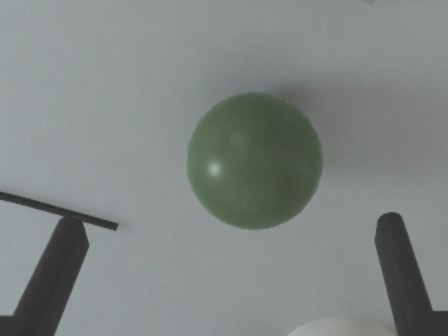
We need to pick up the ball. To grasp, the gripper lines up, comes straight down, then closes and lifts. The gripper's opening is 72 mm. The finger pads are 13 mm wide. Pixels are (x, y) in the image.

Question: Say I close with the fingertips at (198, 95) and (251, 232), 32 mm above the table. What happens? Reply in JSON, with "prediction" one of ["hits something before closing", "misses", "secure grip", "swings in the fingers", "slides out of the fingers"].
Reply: {"prediction": "secure grip"}
